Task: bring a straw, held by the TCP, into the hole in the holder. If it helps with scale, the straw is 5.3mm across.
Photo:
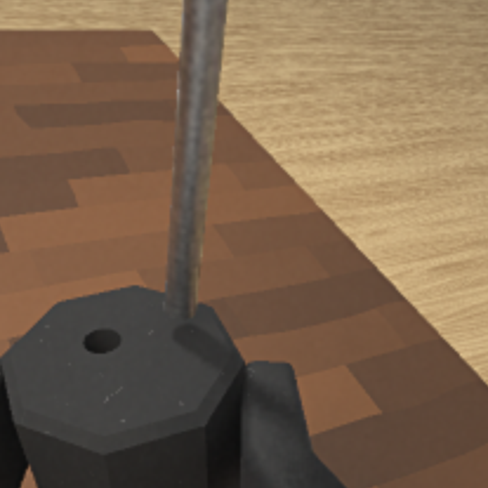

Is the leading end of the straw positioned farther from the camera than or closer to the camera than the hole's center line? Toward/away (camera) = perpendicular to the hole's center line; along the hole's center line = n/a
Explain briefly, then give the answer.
Tip at (180, 309), hole at (102, 340)
Gap along the axis ≈ 3.9 mm
Pushed straight in, it lands at (181, 327)
Its miss has a component of 4.1 px farther from the camera
Scale that way ≈ 3.88 px/mm
Offset = 4.1 / 3.88 = 1.1 mm
So: Farther
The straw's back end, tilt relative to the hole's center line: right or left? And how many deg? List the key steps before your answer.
Tip at (180, 309)
30 mm back along its center line: (195, 126)
If it were straight, that would be at (167, 129)
The difference has a component of 28.9 px right
At about 7.51 px/mm, that's 28.9 / 7.51 = 3.8 mm
Its back end leans asin(3.8 / 30) = 7° that way, so its tip points left
So: 7 deg right
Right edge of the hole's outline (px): (121, 338)
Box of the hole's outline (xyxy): [82, 328, 121, 353]
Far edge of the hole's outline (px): (101, 328)
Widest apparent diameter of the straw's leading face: 32 px
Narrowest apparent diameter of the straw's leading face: 19 px
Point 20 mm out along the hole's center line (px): (82, 234)
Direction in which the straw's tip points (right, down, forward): [-0.14, 0.74, 0.66]
